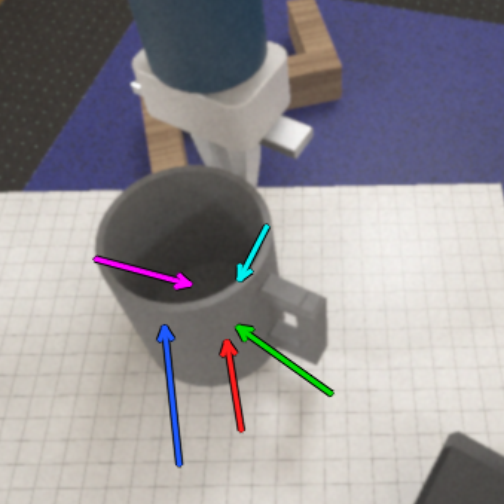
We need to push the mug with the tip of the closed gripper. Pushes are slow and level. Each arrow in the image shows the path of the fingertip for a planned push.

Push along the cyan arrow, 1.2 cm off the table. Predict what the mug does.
It slides along with almost no turn.
